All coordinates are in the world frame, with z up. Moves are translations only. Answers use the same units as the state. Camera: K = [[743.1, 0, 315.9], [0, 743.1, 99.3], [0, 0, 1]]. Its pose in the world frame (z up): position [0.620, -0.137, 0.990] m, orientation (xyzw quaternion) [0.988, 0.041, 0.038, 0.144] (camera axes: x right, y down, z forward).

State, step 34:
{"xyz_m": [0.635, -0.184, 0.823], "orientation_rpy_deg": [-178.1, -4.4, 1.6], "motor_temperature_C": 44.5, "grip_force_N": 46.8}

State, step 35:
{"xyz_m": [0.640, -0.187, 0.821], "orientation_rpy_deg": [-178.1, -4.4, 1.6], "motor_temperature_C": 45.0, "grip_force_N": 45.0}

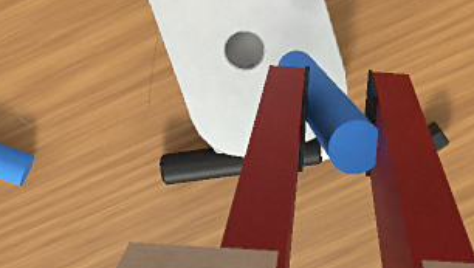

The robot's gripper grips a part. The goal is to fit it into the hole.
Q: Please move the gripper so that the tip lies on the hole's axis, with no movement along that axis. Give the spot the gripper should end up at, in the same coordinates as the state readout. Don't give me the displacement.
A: [0.624, -0.186, 0.821]
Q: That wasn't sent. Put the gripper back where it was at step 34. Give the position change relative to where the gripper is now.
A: [-0.005, 0.003, 0.002]
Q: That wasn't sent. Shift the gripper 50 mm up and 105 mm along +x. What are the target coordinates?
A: [0.745, -0.187, 0.871]
